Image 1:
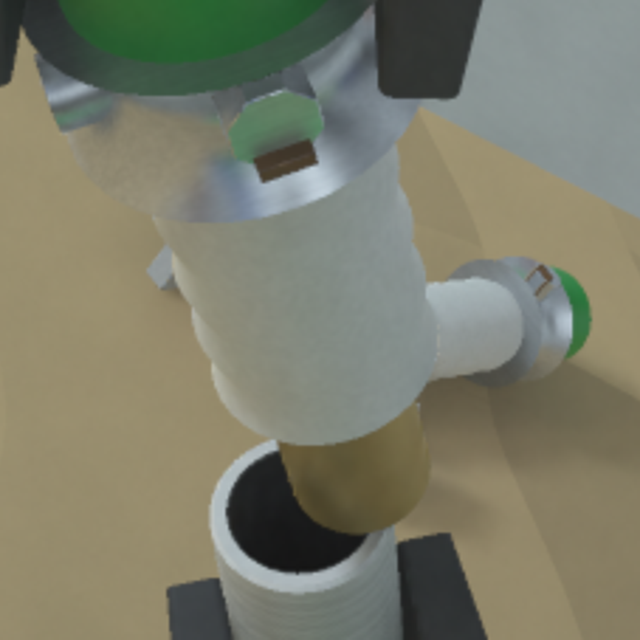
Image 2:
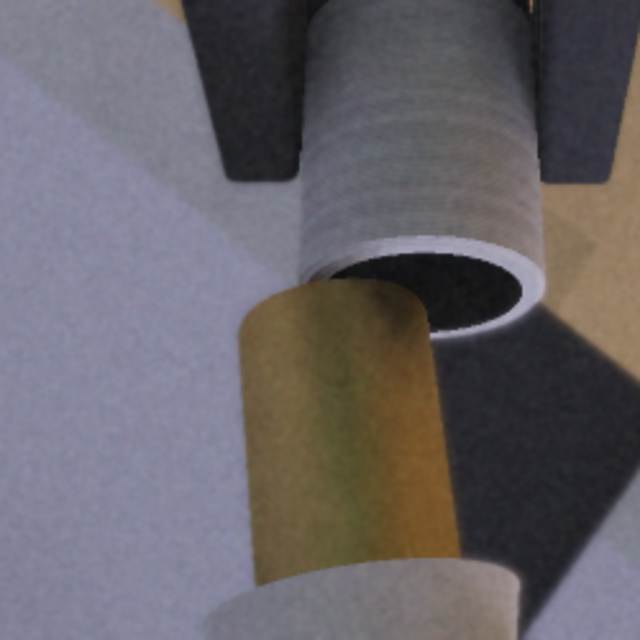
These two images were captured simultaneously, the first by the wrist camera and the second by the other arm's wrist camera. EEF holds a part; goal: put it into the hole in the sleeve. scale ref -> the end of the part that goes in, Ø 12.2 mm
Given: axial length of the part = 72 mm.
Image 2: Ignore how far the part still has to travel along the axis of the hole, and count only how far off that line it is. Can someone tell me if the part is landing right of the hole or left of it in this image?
It's landing left of it.
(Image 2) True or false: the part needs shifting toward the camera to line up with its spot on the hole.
True
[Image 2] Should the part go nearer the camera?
Yes
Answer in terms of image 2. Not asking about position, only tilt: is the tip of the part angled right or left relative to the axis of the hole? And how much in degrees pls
7 deg left
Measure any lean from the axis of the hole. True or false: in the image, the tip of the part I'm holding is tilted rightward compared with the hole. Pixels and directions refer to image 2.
False
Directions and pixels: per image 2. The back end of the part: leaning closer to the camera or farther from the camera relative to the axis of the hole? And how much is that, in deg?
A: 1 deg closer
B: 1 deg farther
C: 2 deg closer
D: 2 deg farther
C
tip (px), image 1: [361, 474]
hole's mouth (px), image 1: [300, 507]
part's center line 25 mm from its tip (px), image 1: [307, 293]
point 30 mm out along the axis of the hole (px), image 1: [269, 270]
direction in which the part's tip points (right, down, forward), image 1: [0.23, 0.74, 0.63]
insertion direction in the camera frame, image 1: [0.12, 0.78, 0.61]
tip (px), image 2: [332, 318]
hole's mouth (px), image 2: [421, 294]
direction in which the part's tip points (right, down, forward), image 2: [-0.15, -0.82, 0.55]
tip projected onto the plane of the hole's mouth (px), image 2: [332, 306]
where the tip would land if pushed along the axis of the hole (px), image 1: [362, 480]
